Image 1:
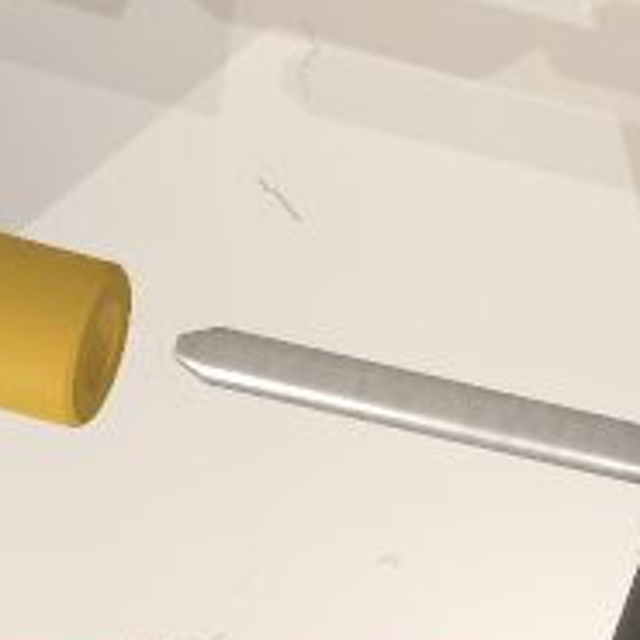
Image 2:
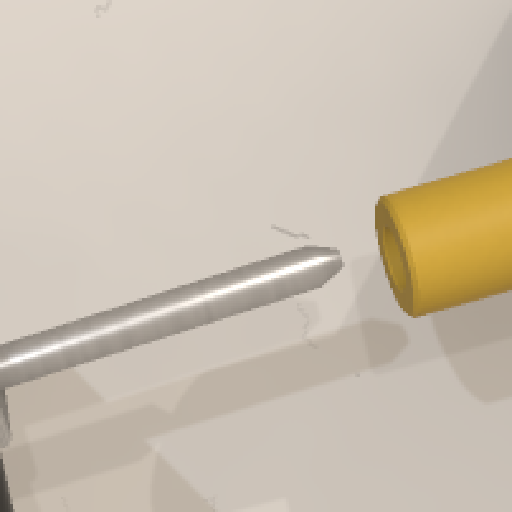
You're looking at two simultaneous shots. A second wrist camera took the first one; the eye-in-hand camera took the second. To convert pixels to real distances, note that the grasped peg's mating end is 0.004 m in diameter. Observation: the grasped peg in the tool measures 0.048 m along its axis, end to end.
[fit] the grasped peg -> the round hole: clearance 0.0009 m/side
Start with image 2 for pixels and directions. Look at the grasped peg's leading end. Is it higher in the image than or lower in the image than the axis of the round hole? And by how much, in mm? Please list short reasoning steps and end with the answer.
Leading end at (339, 258), round hole at (393, 258)
Gap along the axis ≈ 4.0 mm
Pushed straight in, it lands at (383, 245)
Its miss has a component of 15.1 px toward the top of the picture
Scale that way ≈ 11.2 px/mm
Offset = 15.1 / 11.2 = 1.3 mm
=> higher, 1.3 mm

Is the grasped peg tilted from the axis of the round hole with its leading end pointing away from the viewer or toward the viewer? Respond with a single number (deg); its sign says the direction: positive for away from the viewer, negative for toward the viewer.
-1

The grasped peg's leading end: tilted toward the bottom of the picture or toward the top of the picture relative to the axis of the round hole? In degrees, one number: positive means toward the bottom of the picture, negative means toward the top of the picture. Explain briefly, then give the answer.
Leading end at (339, 258)
30 mm back along its center line: (26, 359)
If it were straight, that would be at (22, 349)
The difference has a component of 10.5 px toward the bottom of the picture
At about 10.84 px/mm, that's 10.5 / 10.84 = 1.0 mm
Its back end leans asin(1.0 / 30) = 2° that way, so its leading end points toward the top of the picture
=> -2

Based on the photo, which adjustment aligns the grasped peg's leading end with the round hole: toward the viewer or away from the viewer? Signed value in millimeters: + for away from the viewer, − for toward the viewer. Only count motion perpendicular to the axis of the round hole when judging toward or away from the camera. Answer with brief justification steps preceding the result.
Image 2: leading end at (339, 258), round hole at (393, 258)
Image 1: leading end at (178, 347), round hole at (102, 347)
Let g be the gap along the axis, d the offset away from image 2's camera, and s the offset downward in image 2
s ≈ -1.3 mm
In image 2 it looks 4.5 mm out along the axis: 0.98 g + 0.2 d = 4.5
In image 1 it looks -1.3 mm across the axis (down is positive): -0.78 d - 0.62 s = -1.3
Solving: g = 4.0 mm, d = 2.7 mm
=> -2.7
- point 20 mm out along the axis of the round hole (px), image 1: (399, 426)
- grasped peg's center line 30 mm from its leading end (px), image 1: (613, 448)
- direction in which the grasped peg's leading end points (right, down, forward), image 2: [0.95, -0.30, -0.10]
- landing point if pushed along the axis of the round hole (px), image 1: (118, 331)

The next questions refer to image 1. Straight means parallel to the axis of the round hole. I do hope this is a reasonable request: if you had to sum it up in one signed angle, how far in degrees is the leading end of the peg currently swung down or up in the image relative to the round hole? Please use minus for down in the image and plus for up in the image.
-2°

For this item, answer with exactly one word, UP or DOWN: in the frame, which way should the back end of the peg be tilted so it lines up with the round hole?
DOWN

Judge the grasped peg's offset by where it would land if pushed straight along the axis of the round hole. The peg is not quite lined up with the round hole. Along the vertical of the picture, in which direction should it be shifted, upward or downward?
Downward
